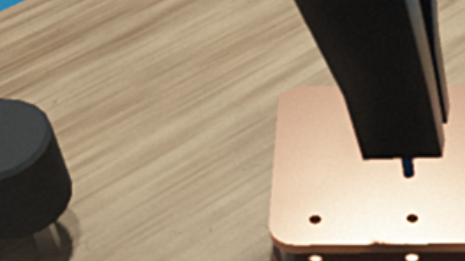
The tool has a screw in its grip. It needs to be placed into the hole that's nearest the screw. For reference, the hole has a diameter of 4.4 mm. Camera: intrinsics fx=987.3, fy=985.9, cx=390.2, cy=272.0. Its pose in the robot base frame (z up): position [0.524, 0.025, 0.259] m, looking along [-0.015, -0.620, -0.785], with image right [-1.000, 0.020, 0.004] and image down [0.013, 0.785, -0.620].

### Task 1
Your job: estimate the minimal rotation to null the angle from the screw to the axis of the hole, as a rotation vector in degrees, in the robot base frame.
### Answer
[-1, -6, 0]
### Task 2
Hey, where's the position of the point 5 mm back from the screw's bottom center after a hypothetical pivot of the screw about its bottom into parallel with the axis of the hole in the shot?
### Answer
x=409, y=163
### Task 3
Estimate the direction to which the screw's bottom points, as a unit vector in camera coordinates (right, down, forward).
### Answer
[0.10, 0.63, 0.77]
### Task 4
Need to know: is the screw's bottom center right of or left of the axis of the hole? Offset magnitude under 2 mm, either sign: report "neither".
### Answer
neither
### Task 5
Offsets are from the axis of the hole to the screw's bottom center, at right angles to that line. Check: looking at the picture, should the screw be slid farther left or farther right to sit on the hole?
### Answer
Farther right
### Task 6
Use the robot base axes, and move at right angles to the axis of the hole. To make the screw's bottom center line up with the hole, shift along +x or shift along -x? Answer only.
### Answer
-x
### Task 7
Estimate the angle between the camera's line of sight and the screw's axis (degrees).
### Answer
44.8 degrees
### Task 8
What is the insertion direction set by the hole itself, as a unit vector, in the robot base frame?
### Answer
[0.00, 0.00, -1.00]
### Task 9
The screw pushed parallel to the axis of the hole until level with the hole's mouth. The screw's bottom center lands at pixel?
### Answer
x=407, y=217
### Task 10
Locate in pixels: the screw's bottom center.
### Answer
x=408, y=174
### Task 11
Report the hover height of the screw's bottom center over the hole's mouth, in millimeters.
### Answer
20.2 mm
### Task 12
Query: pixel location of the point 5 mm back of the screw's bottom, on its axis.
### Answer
x=407, y=163
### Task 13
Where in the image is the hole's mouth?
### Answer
x=412, y=218
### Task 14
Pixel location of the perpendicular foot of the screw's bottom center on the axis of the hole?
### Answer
x=413, y=175
